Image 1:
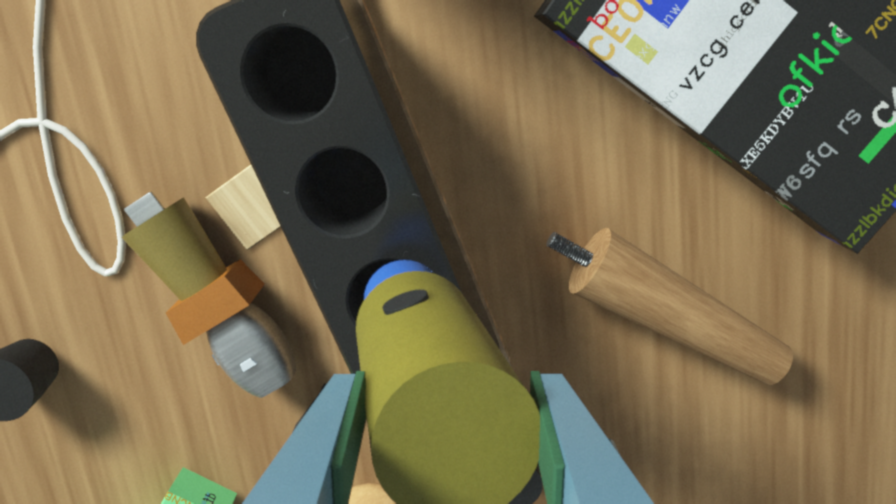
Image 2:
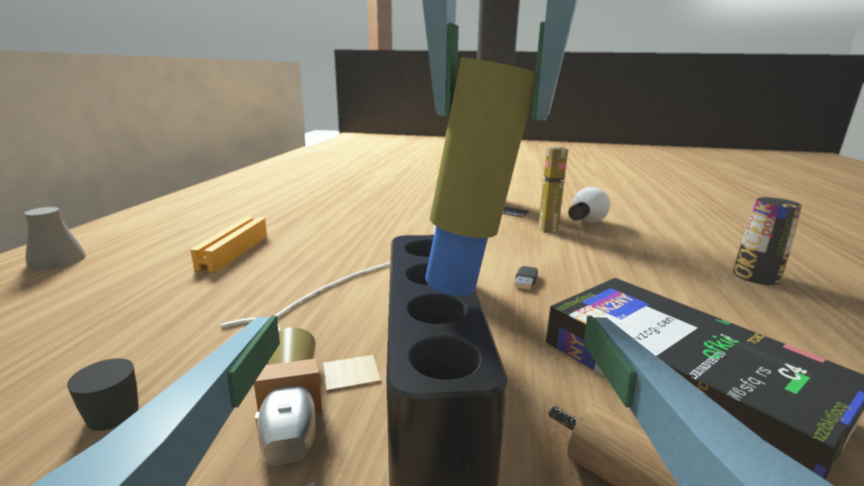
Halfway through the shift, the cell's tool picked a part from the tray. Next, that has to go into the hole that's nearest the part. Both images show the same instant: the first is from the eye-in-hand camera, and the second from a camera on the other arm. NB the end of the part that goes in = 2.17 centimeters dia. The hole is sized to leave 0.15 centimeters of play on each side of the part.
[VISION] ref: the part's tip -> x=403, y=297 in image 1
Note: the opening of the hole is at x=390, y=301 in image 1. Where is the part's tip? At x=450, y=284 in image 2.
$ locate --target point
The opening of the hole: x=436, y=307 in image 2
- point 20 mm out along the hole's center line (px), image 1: x=385, y=327
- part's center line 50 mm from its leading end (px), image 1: x=427, y=361
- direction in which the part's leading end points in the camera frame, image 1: [-0.16, -0.21, 0.96]
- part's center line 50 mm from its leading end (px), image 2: x=476, y=168
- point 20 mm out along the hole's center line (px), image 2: x=437, y=264
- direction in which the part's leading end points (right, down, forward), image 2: [-0.19, 0.92, 0.34]
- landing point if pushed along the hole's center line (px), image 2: x=449, y=304
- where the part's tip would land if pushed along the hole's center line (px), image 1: x=405, y=286
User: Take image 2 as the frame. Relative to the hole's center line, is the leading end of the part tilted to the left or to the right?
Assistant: left
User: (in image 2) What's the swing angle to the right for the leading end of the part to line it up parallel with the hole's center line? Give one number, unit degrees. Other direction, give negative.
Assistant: +10
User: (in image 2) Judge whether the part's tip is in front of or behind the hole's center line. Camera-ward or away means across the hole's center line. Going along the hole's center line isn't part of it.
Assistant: behind
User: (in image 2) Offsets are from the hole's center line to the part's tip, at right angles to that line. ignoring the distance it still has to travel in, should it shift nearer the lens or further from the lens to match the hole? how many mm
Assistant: nearer the lens, 3 mm
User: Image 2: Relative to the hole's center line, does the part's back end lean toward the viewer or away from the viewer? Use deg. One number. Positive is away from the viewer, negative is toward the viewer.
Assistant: +1
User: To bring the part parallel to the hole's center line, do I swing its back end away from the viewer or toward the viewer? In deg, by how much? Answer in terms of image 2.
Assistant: toward, 1°
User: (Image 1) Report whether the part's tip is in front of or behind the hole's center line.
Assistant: in front
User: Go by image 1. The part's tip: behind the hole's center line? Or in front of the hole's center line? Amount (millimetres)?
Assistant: in front, 5 mm
